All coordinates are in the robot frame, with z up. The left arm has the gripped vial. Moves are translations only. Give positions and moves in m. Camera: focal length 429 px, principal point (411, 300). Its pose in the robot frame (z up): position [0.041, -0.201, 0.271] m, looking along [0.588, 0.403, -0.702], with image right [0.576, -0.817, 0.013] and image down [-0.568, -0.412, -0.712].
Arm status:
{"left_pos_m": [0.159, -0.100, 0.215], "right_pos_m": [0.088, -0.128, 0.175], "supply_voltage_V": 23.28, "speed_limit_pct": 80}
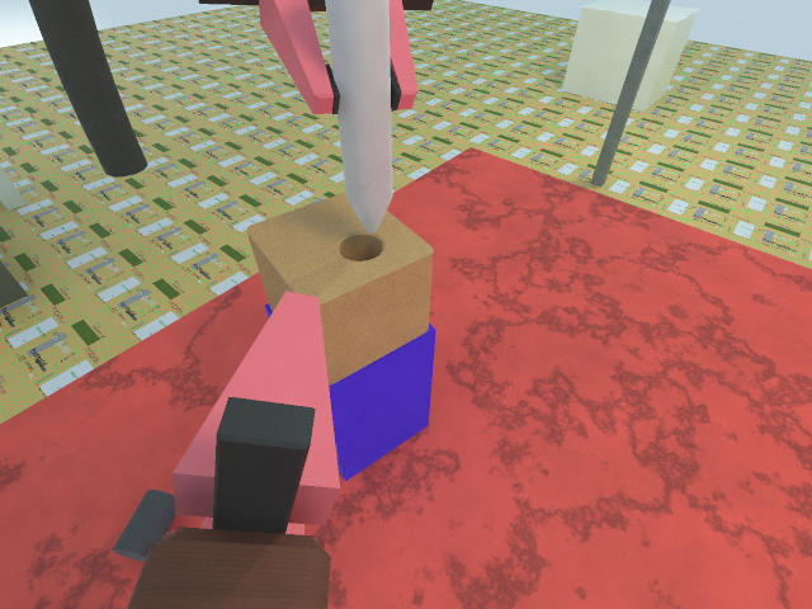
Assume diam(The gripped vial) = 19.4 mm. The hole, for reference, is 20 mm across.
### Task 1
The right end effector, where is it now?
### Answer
[0.088, -0.128, 0.175]
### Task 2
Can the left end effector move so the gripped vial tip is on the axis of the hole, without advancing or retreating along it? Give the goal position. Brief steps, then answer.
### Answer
Now at [0.159, -0.100, 0.215]
Move by [-0.005, 0.002, 0.000]
x: 0.159 - 0.005 = 0.154
y: -0.100 + 0.002 = -0.098
z: 0.215 + 0.000 = 0.215
Final answer: [0.154, -0.098, 0.215]
